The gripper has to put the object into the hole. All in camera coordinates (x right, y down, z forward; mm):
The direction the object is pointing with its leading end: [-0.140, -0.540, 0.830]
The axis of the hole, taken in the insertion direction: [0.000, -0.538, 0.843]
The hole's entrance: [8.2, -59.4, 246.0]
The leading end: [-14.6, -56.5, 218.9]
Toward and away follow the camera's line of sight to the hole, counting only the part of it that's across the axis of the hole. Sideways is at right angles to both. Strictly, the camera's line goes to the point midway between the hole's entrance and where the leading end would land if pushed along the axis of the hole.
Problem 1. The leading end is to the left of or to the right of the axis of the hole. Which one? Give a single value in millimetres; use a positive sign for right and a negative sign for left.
-23.2

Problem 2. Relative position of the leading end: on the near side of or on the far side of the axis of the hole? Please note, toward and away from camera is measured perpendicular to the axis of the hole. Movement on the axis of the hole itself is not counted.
near side

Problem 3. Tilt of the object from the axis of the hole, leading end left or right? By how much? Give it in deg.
left, 8°
